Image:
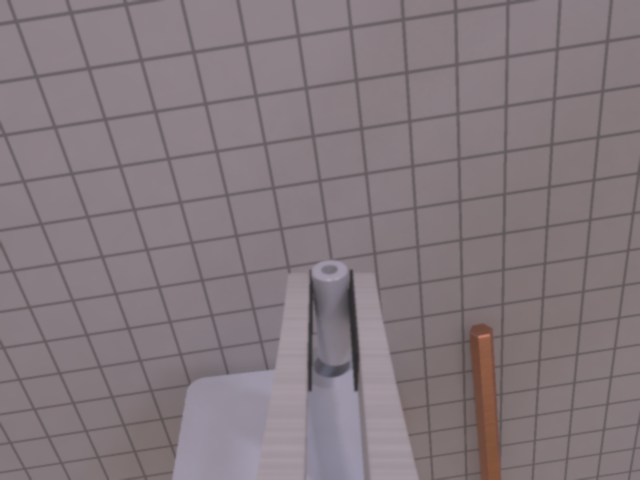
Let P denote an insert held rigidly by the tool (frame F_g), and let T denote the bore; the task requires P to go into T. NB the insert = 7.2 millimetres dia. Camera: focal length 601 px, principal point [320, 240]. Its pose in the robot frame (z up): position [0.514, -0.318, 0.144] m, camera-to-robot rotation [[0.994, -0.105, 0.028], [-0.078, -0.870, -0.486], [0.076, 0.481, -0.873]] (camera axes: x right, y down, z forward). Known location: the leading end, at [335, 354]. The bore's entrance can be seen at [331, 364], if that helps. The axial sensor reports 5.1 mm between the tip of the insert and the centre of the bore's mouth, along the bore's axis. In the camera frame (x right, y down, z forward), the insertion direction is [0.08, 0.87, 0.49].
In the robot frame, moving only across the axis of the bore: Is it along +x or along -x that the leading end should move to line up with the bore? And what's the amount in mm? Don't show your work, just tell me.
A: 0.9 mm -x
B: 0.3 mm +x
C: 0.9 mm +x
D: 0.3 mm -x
A
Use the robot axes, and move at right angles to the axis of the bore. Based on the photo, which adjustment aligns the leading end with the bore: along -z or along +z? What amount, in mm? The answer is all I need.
-z, 2.5 mm
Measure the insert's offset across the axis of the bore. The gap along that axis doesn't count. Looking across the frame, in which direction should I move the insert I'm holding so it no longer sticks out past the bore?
To the left.
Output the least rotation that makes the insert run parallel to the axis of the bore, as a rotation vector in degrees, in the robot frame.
[-2, 0, 0]
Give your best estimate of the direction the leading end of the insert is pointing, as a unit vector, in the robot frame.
[-0.01, -1.00, -0.03]
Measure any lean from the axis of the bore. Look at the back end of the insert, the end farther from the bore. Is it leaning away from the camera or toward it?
Toward it
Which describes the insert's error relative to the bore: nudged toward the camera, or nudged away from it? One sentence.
It's nudged toward the camera.
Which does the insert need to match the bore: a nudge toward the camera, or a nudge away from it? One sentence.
It needs a nudge away from the camera.
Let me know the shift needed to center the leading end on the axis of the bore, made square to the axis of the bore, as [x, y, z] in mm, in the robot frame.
[-0.9, 0.0, -2.5]
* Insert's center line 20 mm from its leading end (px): [330, 278]
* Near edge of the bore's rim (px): [332, 377]
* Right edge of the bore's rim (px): [350, 363]
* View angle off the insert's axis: 48 deg
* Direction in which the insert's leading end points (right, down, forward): [0.07, 0.85, 0.52]
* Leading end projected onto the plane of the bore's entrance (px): [336, 372]
